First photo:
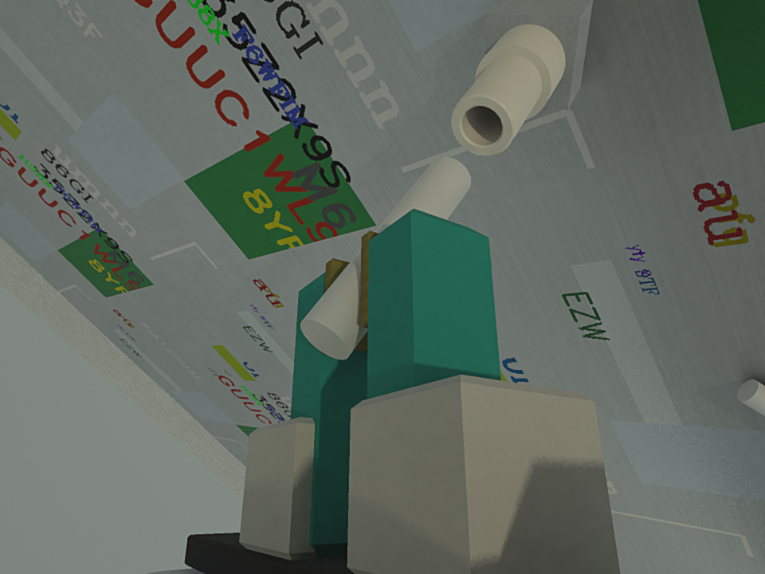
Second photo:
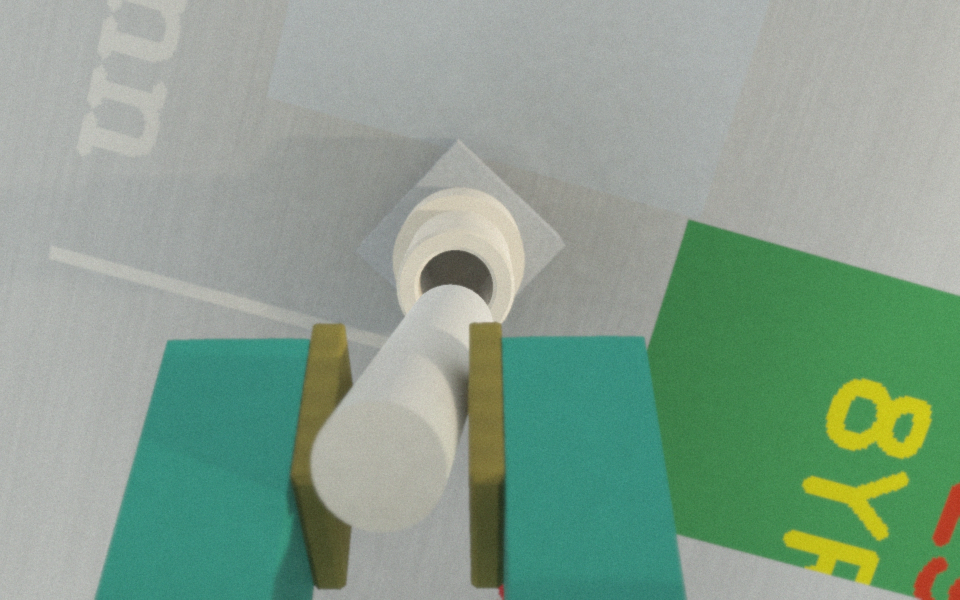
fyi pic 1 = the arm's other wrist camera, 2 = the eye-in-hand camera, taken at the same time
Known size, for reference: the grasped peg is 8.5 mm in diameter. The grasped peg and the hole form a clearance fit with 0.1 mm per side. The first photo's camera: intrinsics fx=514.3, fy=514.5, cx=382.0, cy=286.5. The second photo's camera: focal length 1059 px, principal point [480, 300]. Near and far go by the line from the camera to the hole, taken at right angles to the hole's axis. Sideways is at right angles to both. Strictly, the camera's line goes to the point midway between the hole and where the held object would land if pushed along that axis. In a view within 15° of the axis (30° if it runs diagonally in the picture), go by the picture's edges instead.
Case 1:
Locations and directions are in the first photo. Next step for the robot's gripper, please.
Swing the grasped peg's back end 5° nearer to the camera, pivoting on its tip. Move the grasped peg 0.7 mm to the left. Then slide it straight in.
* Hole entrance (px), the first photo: [481, 127]
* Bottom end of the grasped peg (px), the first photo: [450, 176]
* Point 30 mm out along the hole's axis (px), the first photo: [420, 211]
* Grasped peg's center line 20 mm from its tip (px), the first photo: [397, 245]
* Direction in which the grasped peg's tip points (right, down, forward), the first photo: [0.51, -0.68, 0.52]
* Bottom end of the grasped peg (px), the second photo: [450, 326]
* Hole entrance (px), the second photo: [455, 287]
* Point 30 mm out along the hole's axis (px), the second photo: [448, 347]
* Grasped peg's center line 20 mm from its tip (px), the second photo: [424, 378]
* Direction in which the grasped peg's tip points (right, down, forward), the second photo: [0.08, -0.18, 0.98]
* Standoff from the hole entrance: 17.8 mm
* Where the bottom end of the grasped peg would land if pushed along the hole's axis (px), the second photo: [454, 294]
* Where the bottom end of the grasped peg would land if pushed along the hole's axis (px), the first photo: [483, 130]
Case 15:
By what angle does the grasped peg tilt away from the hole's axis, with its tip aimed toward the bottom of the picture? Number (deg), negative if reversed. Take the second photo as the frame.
0
